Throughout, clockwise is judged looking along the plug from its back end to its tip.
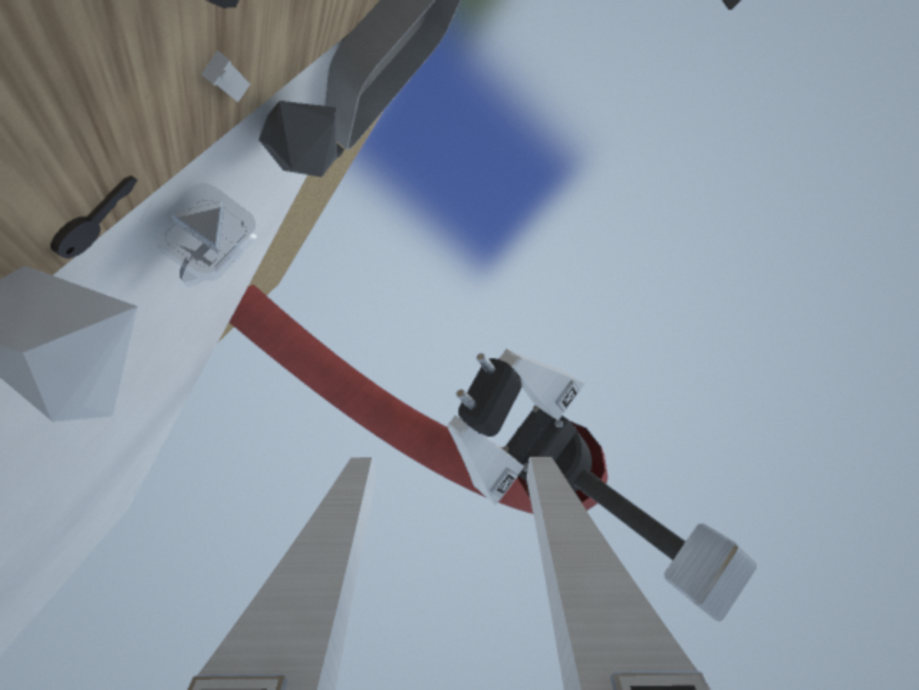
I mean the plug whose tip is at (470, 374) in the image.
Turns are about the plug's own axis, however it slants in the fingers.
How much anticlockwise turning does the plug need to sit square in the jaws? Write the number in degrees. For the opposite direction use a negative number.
12
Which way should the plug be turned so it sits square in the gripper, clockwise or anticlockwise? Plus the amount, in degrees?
12° anticlockwise
